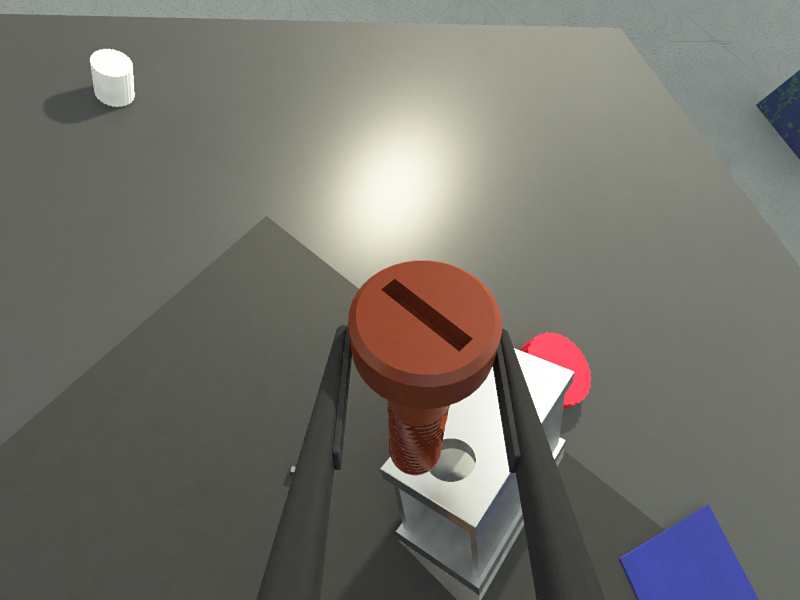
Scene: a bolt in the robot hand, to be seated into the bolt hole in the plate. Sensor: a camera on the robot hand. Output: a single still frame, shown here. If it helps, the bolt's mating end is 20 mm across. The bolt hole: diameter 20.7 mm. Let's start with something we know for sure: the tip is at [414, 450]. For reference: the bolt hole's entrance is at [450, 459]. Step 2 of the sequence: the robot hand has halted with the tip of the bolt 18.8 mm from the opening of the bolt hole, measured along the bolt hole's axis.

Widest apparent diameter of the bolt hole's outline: 50 px
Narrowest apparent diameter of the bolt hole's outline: 43 px
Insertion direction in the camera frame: [0.12, 0.77, 0.63]
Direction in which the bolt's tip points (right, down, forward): [-0.01, 0.60, 0.80]
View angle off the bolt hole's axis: 34°
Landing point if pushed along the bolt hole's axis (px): [419, 477]
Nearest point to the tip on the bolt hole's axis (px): [447, 431]

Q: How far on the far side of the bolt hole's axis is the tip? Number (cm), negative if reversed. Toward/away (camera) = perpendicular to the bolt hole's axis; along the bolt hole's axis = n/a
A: -0.7

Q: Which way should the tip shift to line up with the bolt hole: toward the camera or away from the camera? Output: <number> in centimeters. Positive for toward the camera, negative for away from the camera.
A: -0.7

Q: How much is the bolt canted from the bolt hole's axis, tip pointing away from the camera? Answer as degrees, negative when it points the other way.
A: 14

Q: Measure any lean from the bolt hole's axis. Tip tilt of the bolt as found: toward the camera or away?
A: As found, the tip is tilted 14° away from the camera.

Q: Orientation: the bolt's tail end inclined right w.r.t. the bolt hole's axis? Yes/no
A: Yes

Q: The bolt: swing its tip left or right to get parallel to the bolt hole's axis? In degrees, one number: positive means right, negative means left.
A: 6
